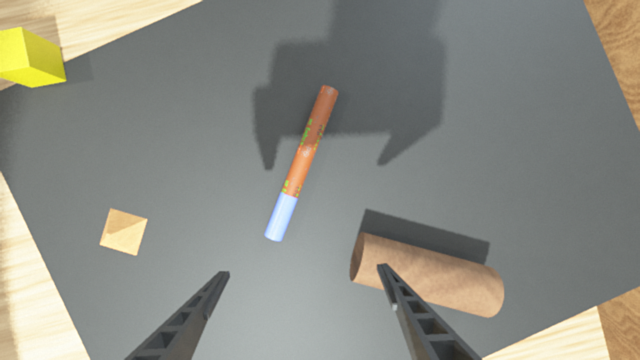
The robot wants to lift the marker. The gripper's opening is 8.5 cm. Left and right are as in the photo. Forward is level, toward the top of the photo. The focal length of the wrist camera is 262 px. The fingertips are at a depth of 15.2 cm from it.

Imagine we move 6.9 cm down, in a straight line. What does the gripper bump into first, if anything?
The wooden rod

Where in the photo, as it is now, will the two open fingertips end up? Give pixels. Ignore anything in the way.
(257, 243) and (357, 238)

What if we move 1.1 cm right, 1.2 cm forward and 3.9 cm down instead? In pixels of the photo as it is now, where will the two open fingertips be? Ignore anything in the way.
(262, 237) and (378, 232)

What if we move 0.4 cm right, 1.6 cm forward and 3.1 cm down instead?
(251, 233) and (372, 227)

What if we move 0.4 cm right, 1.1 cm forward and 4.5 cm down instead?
(255, 236) and (367, 230)

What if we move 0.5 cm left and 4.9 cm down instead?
(244, 250) and (355, 244)
